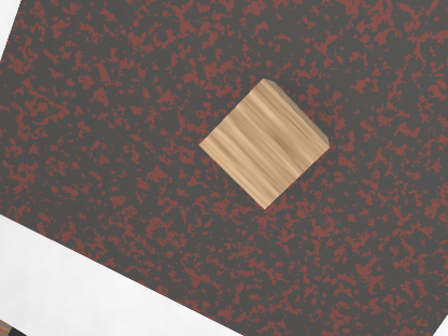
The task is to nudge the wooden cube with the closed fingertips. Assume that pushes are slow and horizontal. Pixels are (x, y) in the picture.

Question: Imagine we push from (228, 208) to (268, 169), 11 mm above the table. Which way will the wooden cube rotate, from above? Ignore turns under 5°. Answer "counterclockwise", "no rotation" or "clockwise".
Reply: counterclockwise
